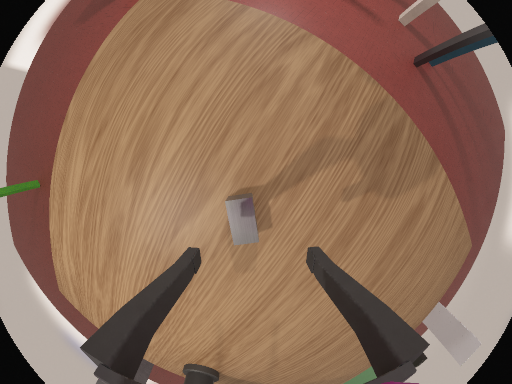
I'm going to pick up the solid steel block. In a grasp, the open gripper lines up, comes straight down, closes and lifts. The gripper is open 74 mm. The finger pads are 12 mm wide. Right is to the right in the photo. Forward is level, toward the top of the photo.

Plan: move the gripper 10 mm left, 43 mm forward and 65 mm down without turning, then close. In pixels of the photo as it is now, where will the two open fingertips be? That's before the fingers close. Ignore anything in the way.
(206, 182) and (281, 181)

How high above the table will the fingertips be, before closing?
11 mm

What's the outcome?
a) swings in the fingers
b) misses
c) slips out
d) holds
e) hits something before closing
b

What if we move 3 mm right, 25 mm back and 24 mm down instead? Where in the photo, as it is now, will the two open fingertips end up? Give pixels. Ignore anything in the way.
(214, 266) and (299, 265)

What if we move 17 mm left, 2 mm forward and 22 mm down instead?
(187, 238) and (278, 239)

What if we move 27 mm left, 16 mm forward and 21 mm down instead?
(174, 222) and (266, 224)

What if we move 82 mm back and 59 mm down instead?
(222, 288) and (285, 288)
